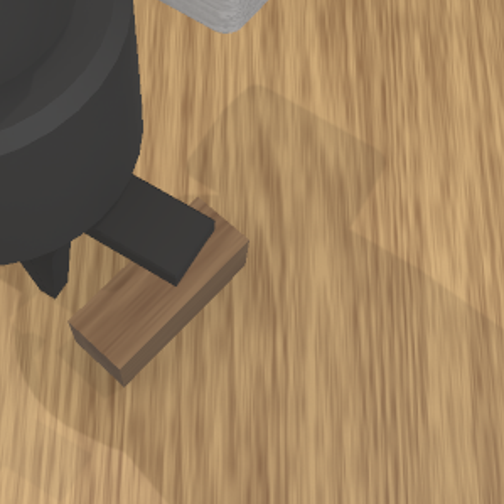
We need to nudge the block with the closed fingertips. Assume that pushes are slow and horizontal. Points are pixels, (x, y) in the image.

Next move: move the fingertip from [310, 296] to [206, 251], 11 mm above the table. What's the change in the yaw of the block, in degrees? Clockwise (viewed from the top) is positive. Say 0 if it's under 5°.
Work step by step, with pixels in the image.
In the image, it goes mostly left.
The center of mass is at [161, 291].
The push's line passes above the center of mass.
Pushing left, above the center of mass, turns it counterclockwise.
Answer: -22
